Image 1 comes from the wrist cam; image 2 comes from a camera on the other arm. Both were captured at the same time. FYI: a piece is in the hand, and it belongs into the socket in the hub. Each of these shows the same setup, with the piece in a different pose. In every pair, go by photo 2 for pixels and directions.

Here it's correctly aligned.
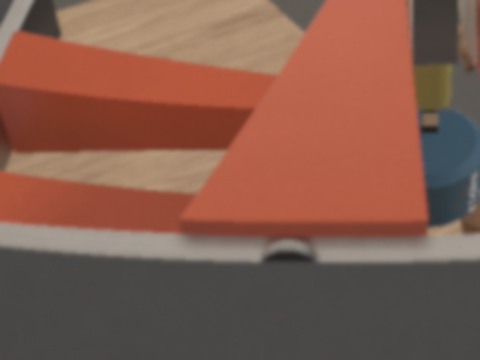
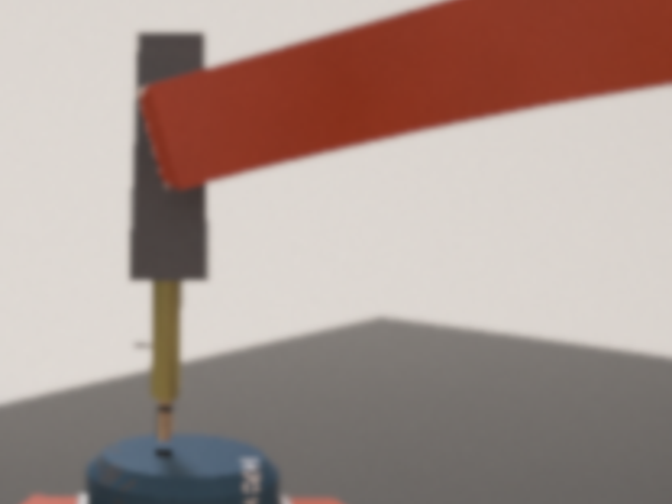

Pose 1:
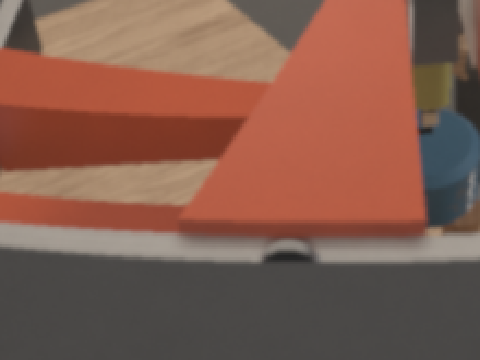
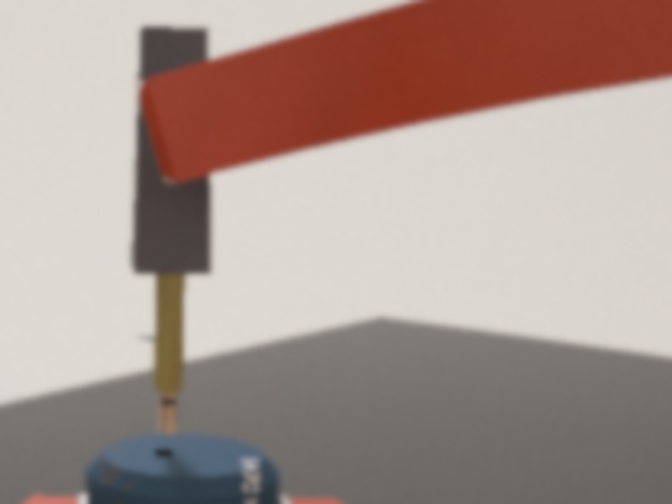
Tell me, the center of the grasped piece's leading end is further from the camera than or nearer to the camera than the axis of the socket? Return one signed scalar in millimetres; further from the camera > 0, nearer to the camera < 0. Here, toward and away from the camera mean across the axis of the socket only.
+1.0
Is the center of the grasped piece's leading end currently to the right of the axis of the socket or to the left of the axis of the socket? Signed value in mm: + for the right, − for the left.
+0.4
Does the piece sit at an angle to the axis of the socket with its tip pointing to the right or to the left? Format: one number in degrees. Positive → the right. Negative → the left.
0
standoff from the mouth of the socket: 2.9 mm

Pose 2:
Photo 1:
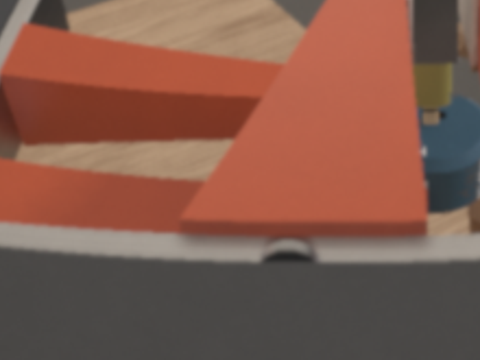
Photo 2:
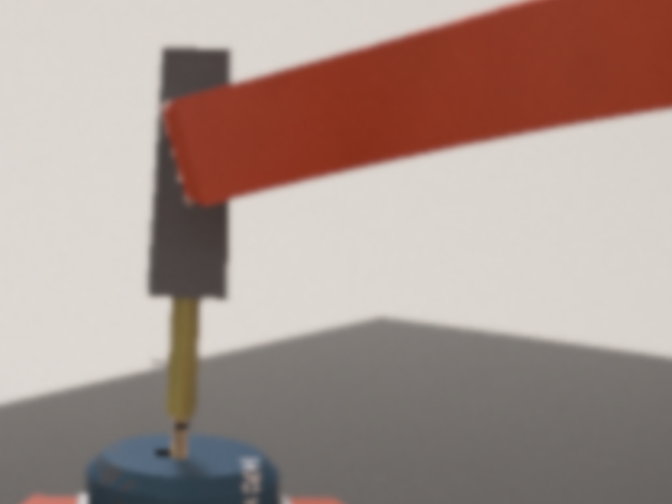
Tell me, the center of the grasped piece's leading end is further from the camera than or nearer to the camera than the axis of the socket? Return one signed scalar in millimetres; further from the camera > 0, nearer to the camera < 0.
-1.6
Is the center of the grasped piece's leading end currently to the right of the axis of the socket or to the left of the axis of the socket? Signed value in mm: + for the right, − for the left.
+2.0
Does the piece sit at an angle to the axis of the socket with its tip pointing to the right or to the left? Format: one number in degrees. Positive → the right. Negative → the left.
-1
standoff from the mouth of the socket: 0.2 mm

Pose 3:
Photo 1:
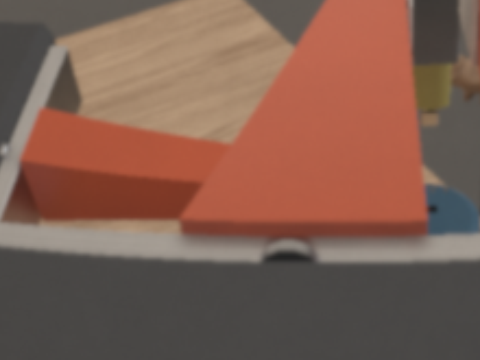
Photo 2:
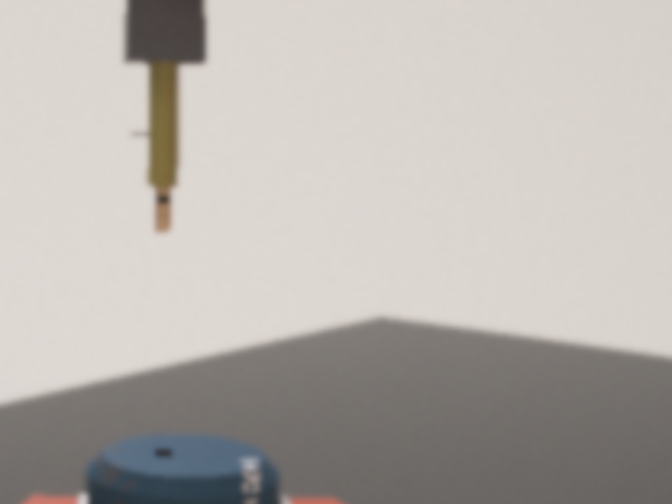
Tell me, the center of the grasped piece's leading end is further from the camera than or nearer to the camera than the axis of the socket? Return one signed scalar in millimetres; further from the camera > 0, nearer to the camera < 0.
-0.7
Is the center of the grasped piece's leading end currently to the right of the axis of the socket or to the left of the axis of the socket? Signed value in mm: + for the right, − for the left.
-0.7
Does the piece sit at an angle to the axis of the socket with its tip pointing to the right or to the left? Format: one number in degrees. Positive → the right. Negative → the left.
0
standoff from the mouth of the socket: 29.4 mm
